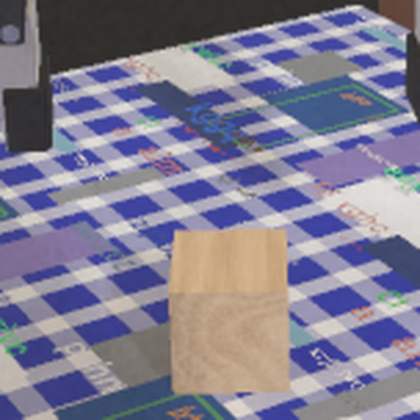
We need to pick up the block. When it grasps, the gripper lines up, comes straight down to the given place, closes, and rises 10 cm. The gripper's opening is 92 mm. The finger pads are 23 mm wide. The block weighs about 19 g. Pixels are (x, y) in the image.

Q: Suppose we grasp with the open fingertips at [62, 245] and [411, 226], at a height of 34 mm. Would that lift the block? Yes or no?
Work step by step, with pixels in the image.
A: Way in: clear.
Between the pads: nothing. They close 4 mm short of it.
Answer: No
